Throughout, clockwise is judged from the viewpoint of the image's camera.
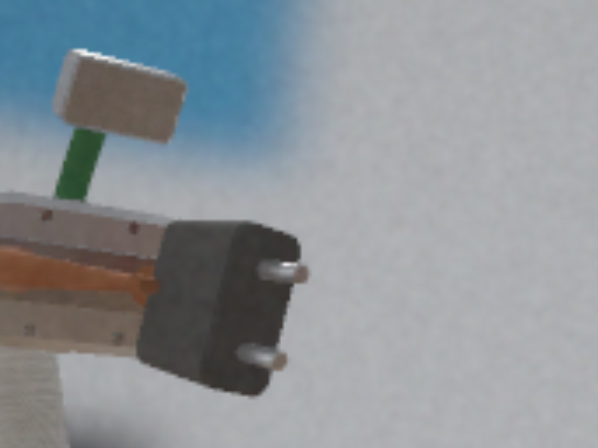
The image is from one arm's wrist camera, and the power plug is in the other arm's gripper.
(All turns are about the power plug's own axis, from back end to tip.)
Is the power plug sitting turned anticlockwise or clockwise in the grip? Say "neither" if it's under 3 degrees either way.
clockwise
